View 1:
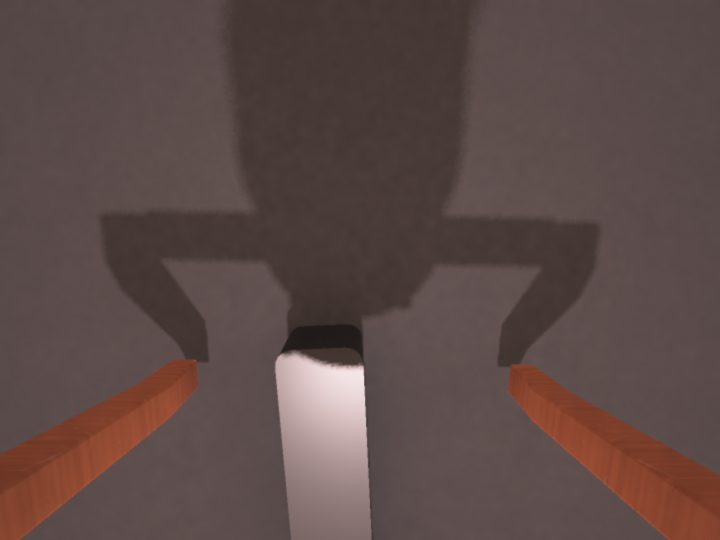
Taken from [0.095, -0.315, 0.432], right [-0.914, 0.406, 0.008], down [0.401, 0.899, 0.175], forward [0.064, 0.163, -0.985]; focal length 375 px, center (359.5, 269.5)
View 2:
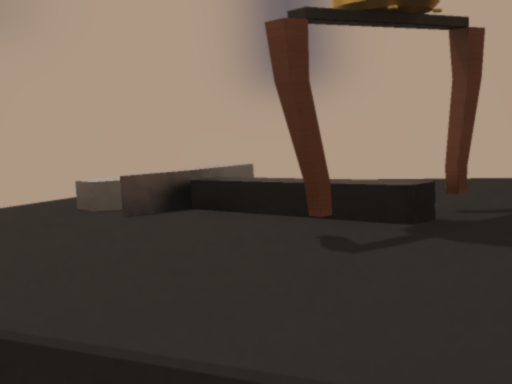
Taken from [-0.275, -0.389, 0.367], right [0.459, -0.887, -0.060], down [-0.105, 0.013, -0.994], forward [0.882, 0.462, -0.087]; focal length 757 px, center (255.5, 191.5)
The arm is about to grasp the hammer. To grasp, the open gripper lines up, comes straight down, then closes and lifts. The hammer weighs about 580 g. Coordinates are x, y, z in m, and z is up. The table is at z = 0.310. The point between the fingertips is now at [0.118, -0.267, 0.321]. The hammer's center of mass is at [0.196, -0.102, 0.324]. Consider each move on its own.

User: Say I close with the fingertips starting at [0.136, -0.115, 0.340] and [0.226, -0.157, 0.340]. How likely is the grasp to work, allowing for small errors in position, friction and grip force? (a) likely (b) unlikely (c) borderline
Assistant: b

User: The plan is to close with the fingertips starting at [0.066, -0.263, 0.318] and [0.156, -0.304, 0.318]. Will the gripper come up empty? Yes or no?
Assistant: Yes

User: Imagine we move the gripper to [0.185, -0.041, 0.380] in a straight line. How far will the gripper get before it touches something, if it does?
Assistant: All the way
